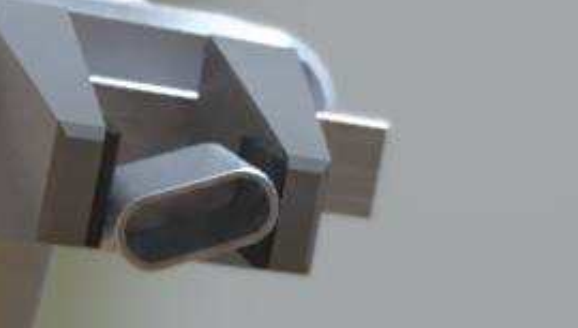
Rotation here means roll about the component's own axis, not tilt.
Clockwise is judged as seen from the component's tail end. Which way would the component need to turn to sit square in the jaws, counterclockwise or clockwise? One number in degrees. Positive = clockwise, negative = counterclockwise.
-24
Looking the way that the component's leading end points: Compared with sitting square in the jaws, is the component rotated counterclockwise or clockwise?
clockwise
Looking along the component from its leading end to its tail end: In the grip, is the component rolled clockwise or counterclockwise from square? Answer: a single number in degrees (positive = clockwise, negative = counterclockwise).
-24
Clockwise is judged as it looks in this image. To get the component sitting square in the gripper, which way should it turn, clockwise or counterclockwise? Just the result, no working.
clockwise
